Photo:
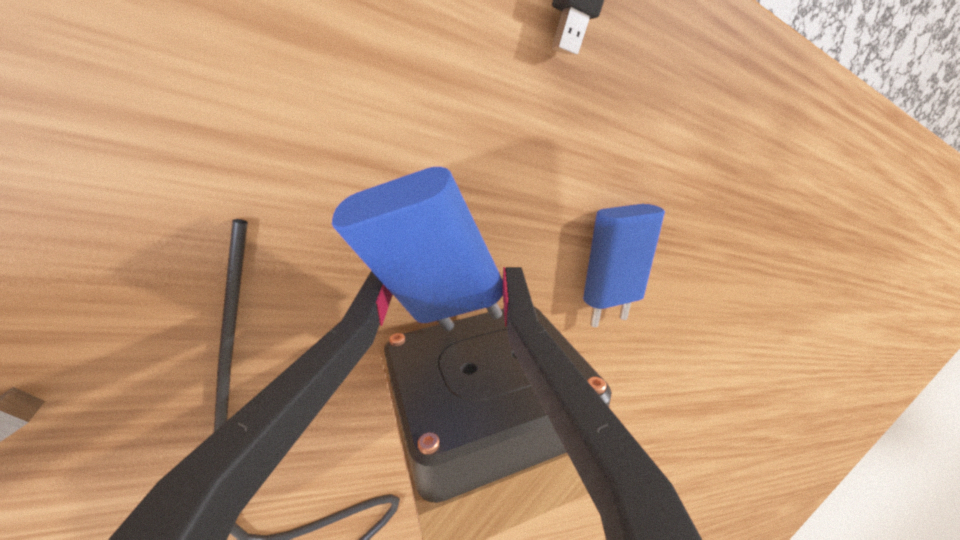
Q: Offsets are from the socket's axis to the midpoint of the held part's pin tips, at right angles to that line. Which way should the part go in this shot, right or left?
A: It should go right.

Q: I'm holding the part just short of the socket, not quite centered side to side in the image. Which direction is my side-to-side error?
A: Leftward.

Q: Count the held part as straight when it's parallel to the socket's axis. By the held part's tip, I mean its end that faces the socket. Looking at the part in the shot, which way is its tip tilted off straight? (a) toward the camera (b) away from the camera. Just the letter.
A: b

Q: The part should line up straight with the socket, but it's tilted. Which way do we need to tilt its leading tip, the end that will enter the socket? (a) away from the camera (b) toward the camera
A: b

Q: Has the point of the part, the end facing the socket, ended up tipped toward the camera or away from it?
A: Away from it

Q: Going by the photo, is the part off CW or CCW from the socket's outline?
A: It's off 21° CW.

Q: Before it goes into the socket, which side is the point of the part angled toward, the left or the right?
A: It's angled toward the right.

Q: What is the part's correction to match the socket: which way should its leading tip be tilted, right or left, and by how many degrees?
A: Left, 18 degrees

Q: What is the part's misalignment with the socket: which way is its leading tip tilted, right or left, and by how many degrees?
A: Right, 18 degrees

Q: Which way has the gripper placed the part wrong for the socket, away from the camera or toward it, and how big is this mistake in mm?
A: Away from the camera, 16 mm.

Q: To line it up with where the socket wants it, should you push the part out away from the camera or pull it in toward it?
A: Pull in
